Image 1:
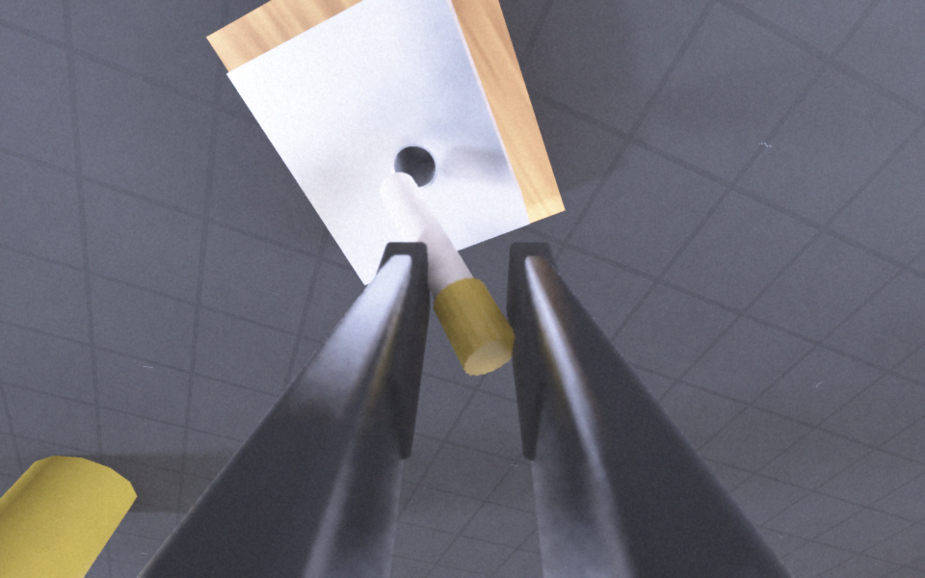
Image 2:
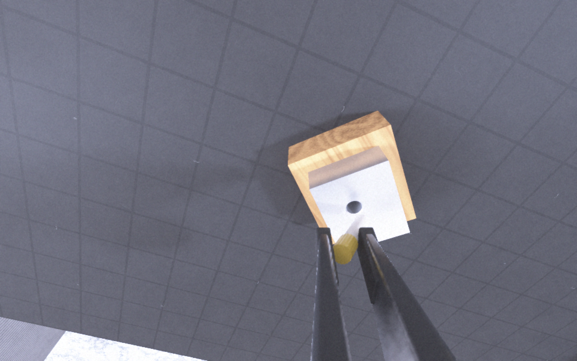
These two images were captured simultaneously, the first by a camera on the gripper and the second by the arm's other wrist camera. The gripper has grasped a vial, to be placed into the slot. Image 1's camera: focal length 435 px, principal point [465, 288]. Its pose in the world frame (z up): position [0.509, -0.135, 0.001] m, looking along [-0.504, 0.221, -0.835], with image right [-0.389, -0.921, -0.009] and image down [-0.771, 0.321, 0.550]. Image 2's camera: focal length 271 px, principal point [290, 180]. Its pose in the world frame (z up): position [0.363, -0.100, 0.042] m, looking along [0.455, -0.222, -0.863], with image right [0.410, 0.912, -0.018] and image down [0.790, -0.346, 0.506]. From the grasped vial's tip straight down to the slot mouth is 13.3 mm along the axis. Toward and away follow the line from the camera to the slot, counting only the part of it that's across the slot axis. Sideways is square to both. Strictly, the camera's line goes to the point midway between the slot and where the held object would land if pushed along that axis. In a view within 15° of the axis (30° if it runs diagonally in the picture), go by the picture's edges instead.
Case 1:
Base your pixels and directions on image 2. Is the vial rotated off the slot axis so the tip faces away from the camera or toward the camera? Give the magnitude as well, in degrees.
away, 25°
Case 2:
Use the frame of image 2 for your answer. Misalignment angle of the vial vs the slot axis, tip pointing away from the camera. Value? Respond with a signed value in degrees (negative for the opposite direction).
25
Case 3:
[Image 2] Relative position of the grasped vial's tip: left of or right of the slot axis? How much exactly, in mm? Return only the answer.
right, 2.7 mm
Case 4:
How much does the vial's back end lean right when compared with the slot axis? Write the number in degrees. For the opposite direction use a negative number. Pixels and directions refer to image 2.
-18
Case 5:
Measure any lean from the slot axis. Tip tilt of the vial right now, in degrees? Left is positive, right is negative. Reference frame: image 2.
-18°
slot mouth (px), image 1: [414, 168]
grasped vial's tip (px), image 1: [396, 186]
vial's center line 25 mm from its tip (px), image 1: [436, 257]
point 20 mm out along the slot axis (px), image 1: [404, 197]
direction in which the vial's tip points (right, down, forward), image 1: [-0.41, -0.71, 0.57]
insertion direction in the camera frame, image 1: [0.01, -0.55, 0.84]
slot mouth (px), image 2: [354, 208]
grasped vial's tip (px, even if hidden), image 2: [362, 220]
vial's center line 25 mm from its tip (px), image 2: [353, 234]
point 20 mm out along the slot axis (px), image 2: [360, 227]
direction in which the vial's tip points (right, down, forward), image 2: [0.44, -0.20, 0.87]
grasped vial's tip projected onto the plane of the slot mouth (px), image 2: [358, 208]
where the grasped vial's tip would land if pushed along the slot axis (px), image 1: [403, 168]
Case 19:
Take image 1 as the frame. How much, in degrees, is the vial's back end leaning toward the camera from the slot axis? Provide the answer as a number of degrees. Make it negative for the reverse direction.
-6
